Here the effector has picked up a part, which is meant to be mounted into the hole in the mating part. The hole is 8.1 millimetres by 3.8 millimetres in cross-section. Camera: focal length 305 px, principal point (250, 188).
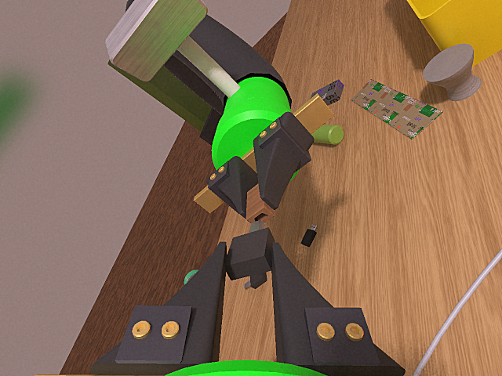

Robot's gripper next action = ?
Tilt the part's rear end 7° right and 8° to the far side, pivoting on its tip. Roll it 19° counterclockwise, as seen from its rear end. Move the part 1.7 mm right and 1.6 mm to the near side. Then push it straight in.
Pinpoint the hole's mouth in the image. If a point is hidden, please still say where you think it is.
(260, 217)
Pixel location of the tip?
(257, 223)
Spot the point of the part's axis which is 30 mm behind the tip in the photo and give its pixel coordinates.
(248, 261)
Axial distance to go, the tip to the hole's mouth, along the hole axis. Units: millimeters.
2.8 mm
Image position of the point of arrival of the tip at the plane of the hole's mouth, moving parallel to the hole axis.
(257, 220)
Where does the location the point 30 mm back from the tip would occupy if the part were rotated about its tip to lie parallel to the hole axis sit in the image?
(257, 269)
